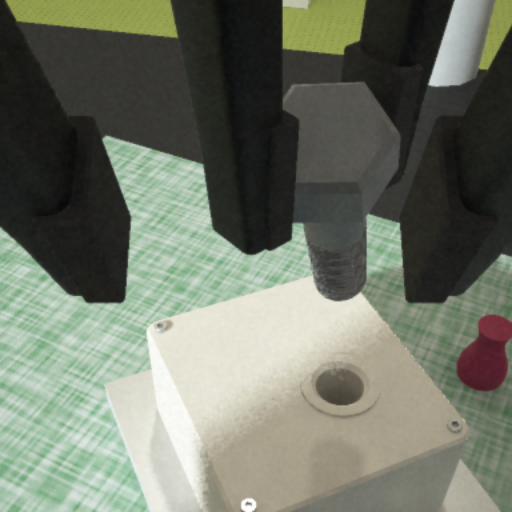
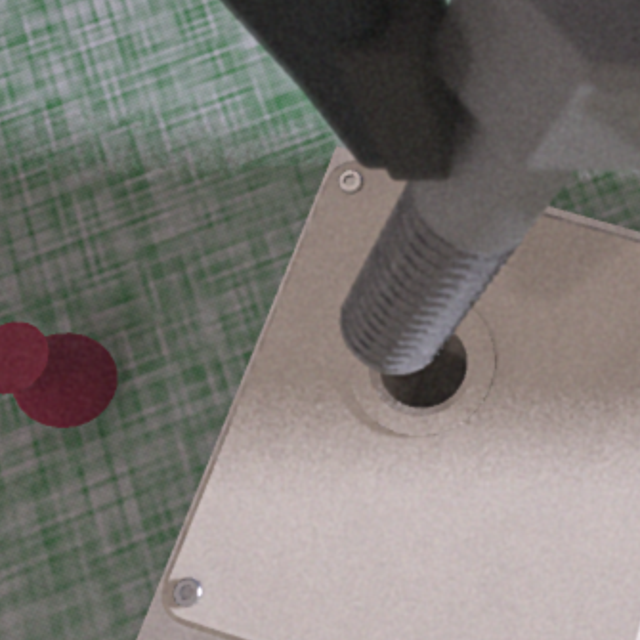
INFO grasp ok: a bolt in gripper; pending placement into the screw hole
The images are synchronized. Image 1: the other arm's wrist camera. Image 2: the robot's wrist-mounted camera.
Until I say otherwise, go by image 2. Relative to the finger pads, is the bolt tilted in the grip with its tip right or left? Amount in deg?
Left, 24.2 degrees
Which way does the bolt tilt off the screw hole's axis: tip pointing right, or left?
Left
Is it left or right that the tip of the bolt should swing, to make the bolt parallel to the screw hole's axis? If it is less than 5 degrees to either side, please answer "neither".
Right
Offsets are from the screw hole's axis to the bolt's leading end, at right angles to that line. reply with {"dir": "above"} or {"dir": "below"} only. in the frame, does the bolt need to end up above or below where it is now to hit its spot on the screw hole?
{"dir": "above"}
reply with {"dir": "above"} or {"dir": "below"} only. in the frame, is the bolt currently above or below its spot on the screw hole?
{"dir": "below"}
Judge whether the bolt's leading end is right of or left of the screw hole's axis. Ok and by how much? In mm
Right, 2.2 mm
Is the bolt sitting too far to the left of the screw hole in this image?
No
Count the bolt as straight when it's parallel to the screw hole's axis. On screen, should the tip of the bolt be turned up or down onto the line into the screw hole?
up
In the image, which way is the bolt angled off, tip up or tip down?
Tip down
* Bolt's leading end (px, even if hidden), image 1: [339, 277]
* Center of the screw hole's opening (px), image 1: [340, 383]
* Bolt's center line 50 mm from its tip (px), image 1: [331, 195]
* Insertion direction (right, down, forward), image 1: [-0.02, 0.70, 0.72]
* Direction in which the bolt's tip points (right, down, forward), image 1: [0.14, 0.30, 0.94]
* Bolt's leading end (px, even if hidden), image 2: [391, 327]
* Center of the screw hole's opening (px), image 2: [422, 362]
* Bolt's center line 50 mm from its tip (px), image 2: [516, 130]
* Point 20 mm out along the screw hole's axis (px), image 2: [405, 338]
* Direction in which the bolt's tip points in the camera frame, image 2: [-0.41, 0.51, 0.76]
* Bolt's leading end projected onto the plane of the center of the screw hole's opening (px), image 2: [432, 385]
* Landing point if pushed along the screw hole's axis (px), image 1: [326, 378]
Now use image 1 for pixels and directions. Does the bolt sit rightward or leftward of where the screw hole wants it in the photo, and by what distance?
Leftward, 4.8 mm
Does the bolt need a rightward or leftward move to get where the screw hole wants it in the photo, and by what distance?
Rightward, 4.8 mm
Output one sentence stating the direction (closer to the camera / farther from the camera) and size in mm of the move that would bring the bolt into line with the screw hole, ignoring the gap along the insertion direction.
Move it 1.1 mm closer to the camera.
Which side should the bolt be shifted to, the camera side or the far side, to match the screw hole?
The camera side, 1.1 mm.
